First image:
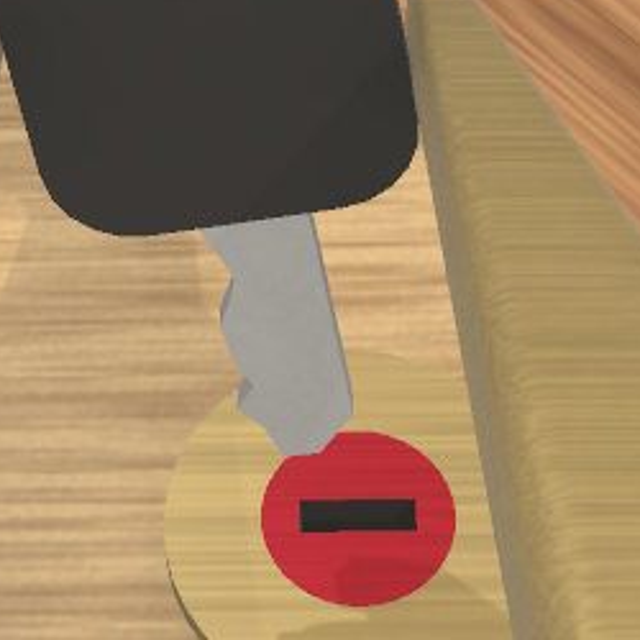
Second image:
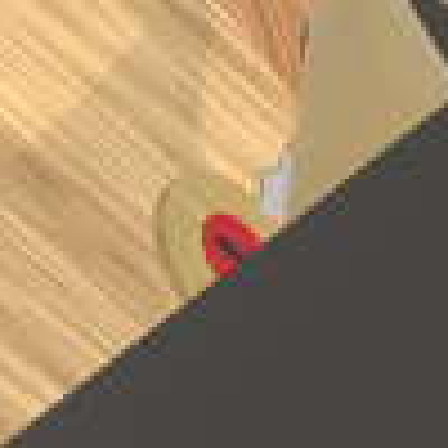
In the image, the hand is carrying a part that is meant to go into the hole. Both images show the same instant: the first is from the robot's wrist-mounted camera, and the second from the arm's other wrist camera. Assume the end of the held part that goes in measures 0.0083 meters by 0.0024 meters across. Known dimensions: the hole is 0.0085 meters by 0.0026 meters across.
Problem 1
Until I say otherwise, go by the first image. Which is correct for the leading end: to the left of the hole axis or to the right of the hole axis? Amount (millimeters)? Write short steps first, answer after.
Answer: Leading end at [302, 442], hole at [357, 515]
Gap along the axis ≈ 9.2 mm
Pushed straight in, it lands at [306, 512]
Its miss has a component of 50.7 px to the left
Scale that way ≈ 13.59 px/mm
Offset = 50.7 / 13.59 = 3.7 mm
Answer: 3.7 mm left
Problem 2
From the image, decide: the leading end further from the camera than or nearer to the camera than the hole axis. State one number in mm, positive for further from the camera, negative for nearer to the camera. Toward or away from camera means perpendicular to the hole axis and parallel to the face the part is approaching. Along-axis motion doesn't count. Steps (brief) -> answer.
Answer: The first image: leading end at [302, 442], hole at [357, 515]
The second image: leading end at [263, 209], hole at [236, 256]
Let g be the gap along the axis, d the offset away from the first image's camera, and s the offset to the right in the first image
s ≈ -3.7 mm
In the first image it looks 5.0 mm out along the axis: 0.51 g + 0.86 d + 0.02 s = 5.0
In the second image it looks 6.7 mm out along the axis: 0.82 g + 0.5 d + 0.28 s = 6.7
Solving: g = 9.1 mm, d = 0.5 mm
Answer: 0.5
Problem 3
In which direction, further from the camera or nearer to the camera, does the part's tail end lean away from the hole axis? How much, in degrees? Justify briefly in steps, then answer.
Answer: If it were straight, the part would be seen about 33° from end-on
It's seen about 48° from end-on
Its tail end leans 48 - 33 = 15° further from the camera, so its leading end points nearer to the camera
Answer: 15° further
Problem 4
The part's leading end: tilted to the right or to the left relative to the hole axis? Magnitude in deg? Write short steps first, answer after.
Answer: Leading end at [302, 442]
30 mm back along its center line: [217, 90]
If it were straight, that would be at [283, 165]
The difference has a component of 65.2 px to the left
At about 15.96 px/mm, that's 65.2 / 15.96 = 4.1 mm
Its tail end leans asin(4.1 / 30) = 8° that way, so its leading end points to the right
Answer: 8° right
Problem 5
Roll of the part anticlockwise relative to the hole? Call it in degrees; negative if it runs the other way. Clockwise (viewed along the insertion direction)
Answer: 2
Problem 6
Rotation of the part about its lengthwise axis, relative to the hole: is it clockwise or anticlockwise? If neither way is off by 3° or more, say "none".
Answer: none
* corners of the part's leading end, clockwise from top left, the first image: [284, 433], [319, 428], [319, 452], [284, 457]
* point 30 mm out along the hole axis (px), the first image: [348, 262]
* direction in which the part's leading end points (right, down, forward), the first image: [0.20, 0.88, 0.43]
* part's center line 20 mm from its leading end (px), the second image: [352, 107]
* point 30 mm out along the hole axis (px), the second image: [391, 155]
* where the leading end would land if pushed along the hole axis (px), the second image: [219, 238]
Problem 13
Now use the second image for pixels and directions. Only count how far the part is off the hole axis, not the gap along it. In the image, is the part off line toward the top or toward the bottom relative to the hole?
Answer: Toward the top
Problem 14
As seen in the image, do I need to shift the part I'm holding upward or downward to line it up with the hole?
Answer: downward
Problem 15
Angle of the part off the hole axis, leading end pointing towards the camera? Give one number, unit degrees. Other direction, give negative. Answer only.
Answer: 9
